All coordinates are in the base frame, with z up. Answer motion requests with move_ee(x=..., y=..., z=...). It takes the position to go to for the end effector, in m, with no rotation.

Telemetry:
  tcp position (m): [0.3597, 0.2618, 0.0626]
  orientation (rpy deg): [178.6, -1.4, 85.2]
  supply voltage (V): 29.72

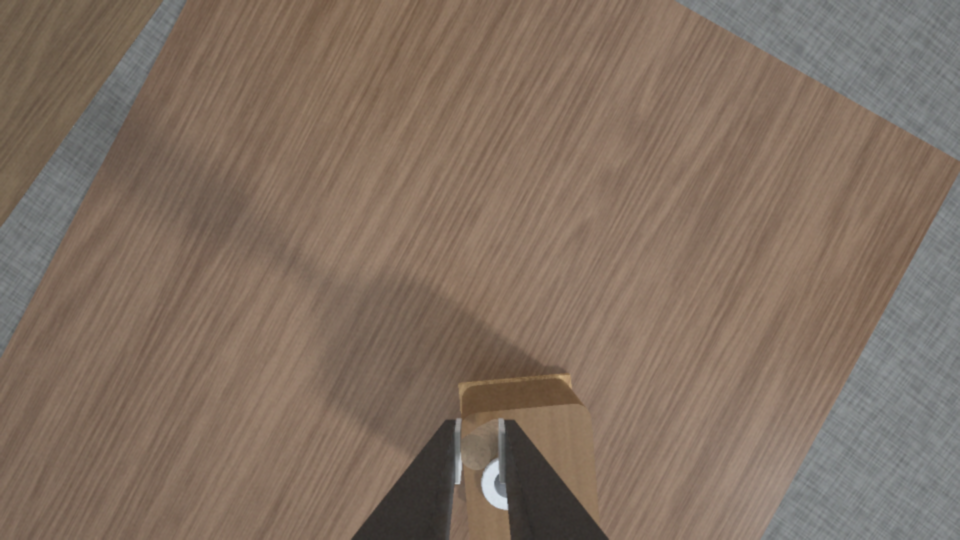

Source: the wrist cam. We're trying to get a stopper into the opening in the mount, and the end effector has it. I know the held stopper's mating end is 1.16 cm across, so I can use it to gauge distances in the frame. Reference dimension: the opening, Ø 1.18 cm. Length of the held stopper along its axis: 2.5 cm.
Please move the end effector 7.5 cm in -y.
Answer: move_ee(x=0.3597, y=0.1868, z=0.0626)
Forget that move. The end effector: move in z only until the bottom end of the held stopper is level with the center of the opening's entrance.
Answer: move_ee(x=0.3597, y=0.2618, z=0.0598)
